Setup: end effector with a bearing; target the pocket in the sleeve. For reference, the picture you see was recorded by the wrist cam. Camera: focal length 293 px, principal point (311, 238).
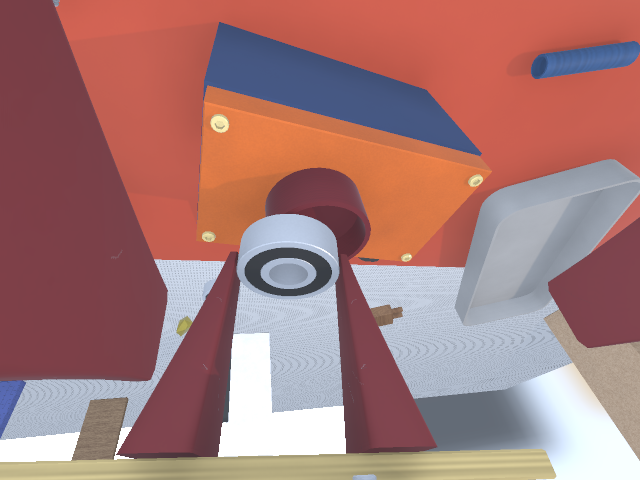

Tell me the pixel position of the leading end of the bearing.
(289, 247)

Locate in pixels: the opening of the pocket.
(319, 240)

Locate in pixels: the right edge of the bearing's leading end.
(336, 244)

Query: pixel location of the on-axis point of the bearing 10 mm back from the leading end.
(288, 268)

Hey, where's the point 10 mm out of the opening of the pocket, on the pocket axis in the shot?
(323, 259)

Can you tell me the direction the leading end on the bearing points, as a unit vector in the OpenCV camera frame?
[-0.03, -0.76, 0.65]

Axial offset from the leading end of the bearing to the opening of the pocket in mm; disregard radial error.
2.1 mm

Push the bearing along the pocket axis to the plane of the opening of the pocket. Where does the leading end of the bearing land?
(288, 243)

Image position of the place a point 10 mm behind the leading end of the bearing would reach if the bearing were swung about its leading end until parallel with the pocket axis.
(291, 268)

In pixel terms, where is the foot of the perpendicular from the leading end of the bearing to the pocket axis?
(320, 244)

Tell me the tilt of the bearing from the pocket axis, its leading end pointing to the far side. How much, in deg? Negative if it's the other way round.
1

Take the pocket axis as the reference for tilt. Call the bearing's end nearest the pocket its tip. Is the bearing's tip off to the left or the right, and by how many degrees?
The right, 6°

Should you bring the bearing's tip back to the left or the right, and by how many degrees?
The left, 6°
